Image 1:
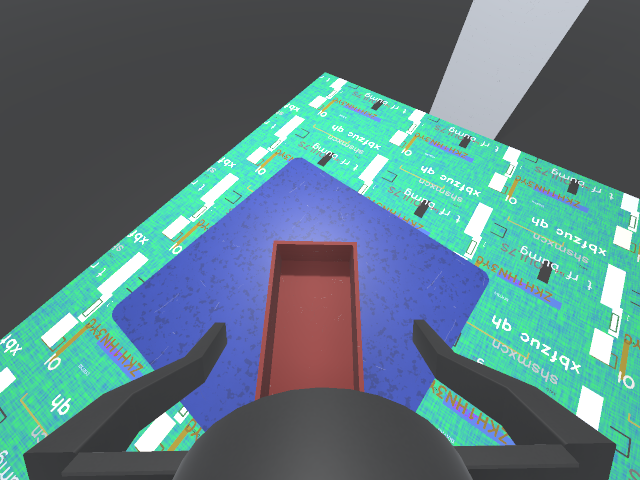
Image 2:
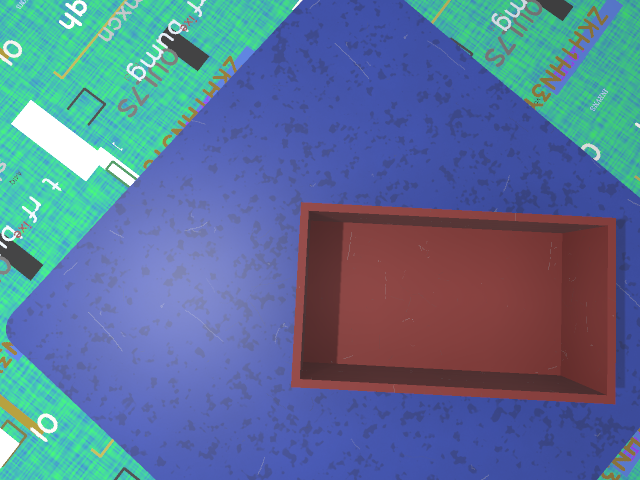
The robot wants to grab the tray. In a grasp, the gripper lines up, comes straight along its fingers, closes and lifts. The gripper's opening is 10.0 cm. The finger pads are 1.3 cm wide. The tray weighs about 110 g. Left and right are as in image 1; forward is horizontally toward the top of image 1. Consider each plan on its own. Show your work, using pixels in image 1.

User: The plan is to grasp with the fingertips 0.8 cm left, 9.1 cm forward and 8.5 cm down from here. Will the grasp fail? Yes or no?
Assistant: Open fingertips: [259, 252] and [362, 251]
Their height above the table: 6.3 cm
Way in: clear.
Between the pads: nothing. They close 1.9 cm short of it.
Answer: Yes

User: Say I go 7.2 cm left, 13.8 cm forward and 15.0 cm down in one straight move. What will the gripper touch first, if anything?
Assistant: Path of the gripper's tip: [319, 332] to [263, 241]
Height above the table: 14.8 cm to -0.2 cm
After 16.1 cm, a finger hits the tray at [321, 246].
Answer: The tray
